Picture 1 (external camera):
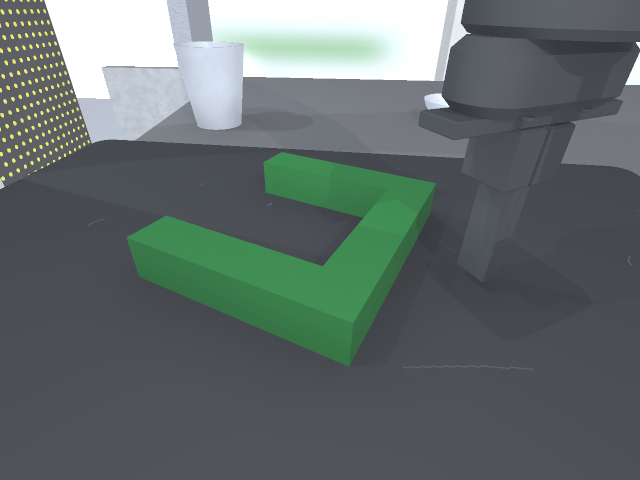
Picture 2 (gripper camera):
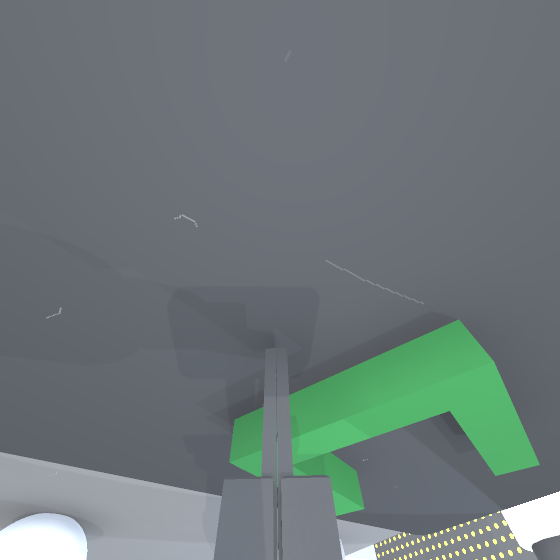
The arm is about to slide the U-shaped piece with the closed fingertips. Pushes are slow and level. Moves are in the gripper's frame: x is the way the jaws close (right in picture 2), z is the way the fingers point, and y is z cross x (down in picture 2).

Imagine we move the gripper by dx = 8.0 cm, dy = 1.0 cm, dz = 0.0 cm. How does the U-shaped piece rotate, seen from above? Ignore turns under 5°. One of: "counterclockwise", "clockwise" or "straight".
clockwise

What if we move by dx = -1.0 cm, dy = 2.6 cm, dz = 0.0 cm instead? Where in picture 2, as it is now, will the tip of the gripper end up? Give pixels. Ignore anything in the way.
[259, 390]

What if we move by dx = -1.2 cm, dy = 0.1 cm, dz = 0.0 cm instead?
[252, 360]

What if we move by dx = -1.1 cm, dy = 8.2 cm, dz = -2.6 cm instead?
[258, 488]

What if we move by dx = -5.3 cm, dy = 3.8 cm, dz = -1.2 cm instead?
[177, 425]
